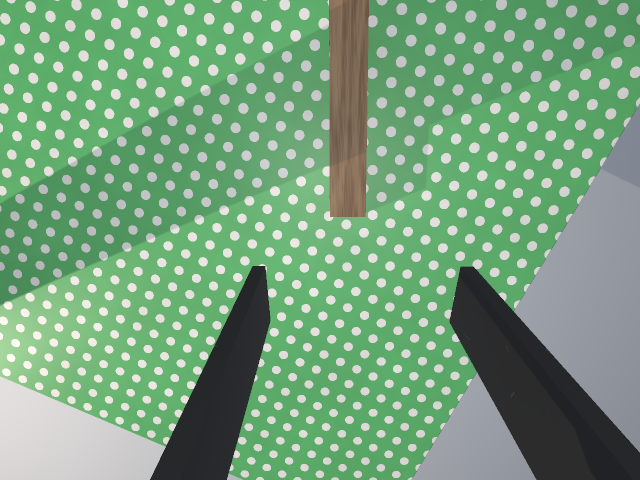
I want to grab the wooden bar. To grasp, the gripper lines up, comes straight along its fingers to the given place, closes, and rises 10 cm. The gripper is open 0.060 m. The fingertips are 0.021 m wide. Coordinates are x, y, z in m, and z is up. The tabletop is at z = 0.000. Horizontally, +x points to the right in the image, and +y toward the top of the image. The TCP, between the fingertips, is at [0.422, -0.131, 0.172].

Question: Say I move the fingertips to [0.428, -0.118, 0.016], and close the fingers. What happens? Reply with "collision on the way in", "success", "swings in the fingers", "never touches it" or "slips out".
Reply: success
